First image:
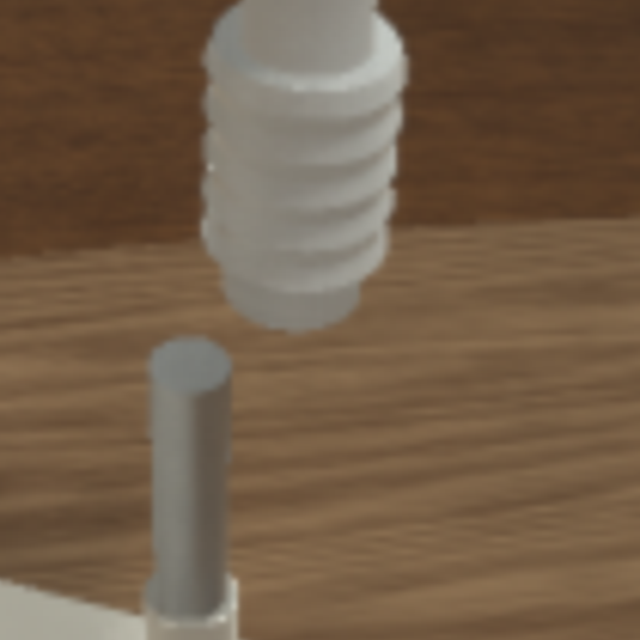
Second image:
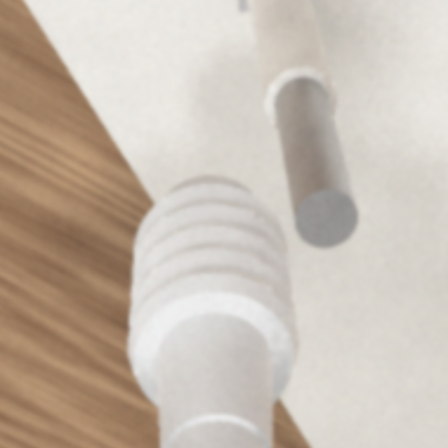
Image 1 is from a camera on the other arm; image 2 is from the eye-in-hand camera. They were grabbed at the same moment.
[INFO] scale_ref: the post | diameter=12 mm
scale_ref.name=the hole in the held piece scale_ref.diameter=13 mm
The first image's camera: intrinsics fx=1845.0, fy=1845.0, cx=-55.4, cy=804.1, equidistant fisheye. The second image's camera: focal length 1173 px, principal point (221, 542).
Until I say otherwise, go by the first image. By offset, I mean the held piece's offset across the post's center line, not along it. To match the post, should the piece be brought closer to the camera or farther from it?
Closer
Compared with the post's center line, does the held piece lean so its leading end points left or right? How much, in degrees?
1° left
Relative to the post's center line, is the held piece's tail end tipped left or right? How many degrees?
1° right
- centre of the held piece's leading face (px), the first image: (291, 286)
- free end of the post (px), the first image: (190, 364)
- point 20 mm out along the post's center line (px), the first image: (188, 259)
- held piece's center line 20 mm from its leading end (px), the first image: (298, 181)
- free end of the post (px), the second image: (326, 219)
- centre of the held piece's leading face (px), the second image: (210, 226)
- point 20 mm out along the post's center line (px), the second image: (339, 276)
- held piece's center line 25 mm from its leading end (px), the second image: (212, 297)
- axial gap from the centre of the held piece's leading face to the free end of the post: 1.6 mm
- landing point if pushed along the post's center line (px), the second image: (209, 222)
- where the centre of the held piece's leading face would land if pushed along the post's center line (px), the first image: (290, 294)
